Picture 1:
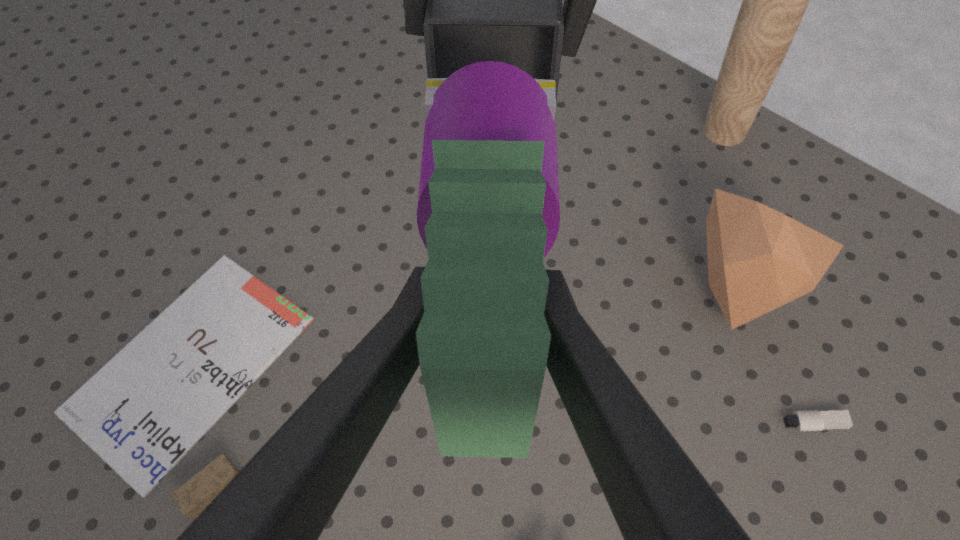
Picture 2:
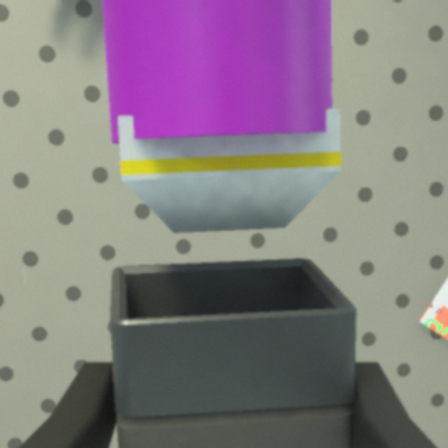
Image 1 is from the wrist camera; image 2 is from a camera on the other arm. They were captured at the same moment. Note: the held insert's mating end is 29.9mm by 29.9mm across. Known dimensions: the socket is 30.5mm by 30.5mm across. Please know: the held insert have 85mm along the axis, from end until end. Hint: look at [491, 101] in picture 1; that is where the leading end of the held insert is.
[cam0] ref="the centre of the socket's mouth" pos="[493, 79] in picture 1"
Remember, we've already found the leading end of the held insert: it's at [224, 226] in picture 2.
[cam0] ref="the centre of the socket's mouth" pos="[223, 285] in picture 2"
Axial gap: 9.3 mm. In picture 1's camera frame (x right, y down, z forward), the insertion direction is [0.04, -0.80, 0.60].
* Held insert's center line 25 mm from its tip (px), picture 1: [489, 177]
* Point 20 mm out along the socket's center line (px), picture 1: [491, 129]
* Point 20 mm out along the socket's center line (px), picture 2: [220, 155]
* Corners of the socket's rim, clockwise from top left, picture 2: [125, 268], [300, 260], [341, 306], [126, 317]
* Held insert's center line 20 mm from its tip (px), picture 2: [218, 91]
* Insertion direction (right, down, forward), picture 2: [0.02, 0.94, 0.33]
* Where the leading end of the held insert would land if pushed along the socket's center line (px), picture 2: [225, 285]
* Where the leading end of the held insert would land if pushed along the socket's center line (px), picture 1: [491, 78]
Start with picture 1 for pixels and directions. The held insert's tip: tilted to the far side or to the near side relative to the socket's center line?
Near side
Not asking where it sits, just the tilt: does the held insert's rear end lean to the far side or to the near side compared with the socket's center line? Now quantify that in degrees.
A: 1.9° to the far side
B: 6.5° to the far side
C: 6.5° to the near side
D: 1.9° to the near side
B
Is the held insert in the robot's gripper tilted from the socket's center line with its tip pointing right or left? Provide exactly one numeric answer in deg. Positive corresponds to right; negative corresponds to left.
-0.6
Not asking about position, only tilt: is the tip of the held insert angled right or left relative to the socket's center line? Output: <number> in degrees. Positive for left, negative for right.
0.6
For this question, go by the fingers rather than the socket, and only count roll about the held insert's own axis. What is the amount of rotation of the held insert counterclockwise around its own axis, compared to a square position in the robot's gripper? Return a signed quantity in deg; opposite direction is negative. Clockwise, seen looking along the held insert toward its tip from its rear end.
-0.2
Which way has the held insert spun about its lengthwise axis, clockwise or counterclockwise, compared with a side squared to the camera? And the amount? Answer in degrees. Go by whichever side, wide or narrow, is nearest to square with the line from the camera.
Counterclockwise, 0.7°
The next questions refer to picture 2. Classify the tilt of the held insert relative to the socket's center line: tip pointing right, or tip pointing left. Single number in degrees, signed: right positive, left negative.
1.1
